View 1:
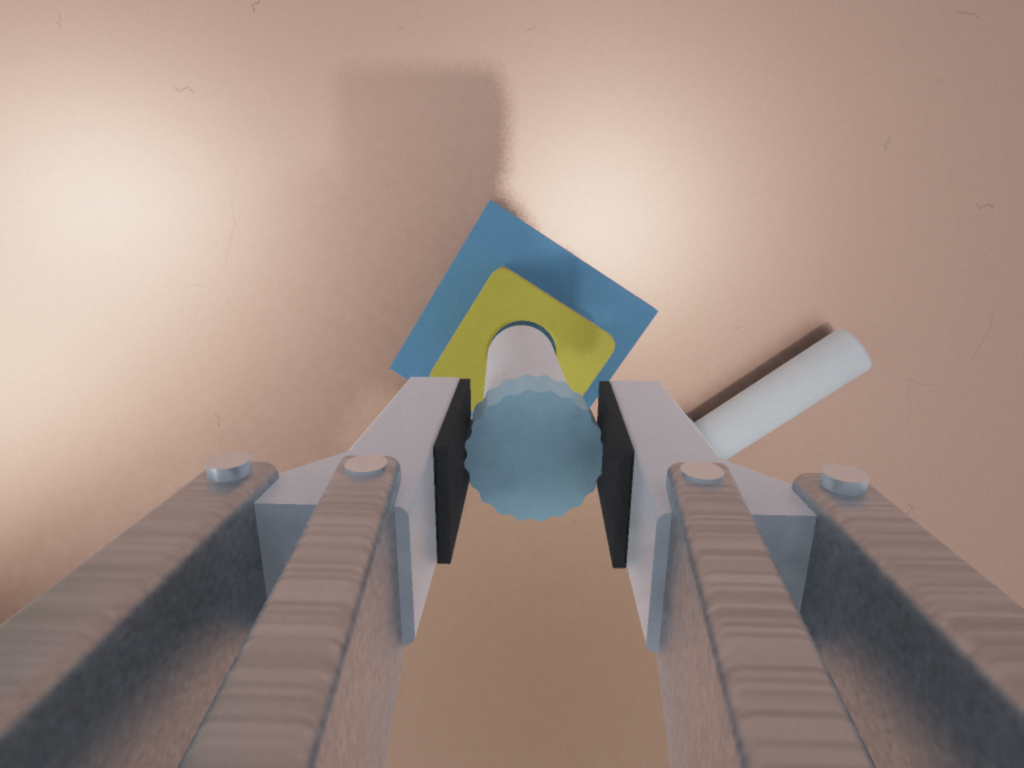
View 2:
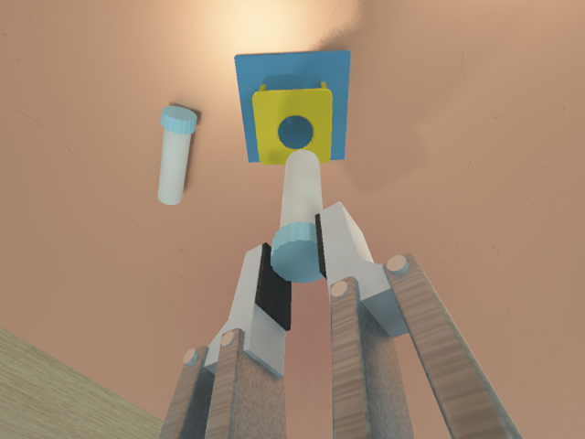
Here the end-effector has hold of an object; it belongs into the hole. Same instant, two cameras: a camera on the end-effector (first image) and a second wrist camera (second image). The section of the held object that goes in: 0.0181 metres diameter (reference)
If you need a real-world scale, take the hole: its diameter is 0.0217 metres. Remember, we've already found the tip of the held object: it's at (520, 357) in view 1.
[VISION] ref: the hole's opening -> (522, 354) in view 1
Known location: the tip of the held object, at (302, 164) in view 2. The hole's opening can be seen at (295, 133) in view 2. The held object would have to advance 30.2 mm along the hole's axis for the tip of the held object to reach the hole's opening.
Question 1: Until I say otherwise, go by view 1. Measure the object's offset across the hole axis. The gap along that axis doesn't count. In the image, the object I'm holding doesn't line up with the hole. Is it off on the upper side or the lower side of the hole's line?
upper
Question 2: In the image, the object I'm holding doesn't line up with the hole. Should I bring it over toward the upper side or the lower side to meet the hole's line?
lower
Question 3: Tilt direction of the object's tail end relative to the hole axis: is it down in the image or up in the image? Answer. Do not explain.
up
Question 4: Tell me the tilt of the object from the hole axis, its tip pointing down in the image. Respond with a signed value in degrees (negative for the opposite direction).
2
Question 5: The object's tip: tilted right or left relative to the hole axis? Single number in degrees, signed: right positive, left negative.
-2
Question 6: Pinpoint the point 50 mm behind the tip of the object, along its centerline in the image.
(528, 414)
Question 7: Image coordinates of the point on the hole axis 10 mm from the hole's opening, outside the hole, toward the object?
(522, 362)
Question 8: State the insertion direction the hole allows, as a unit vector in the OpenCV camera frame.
[0.01, -0.29, 0.96]
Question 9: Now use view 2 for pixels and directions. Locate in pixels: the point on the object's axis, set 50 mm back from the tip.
(301, 222)
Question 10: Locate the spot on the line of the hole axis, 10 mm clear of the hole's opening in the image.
(295, 140)
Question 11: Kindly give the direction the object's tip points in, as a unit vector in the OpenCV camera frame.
[0.03, -0.63, 0.78]
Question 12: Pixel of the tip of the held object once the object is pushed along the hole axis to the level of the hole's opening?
(302, 142)
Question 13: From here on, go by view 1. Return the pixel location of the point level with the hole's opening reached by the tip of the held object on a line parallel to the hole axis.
(521, 333)
